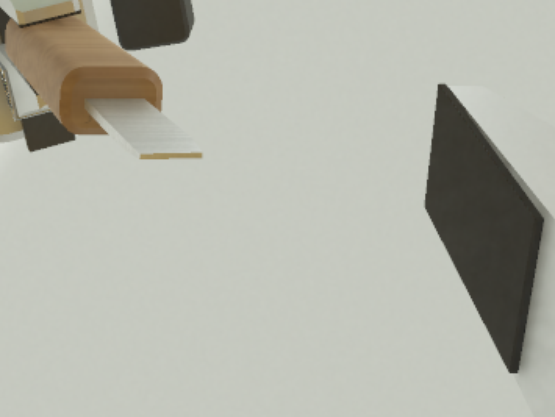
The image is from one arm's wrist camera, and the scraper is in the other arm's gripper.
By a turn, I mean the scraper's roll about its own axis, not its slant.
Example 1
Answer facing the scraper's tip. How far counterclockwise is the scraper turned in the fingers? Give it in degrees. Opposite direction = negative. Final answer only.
-15

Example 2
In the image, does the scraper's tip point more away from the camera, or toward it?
Toward
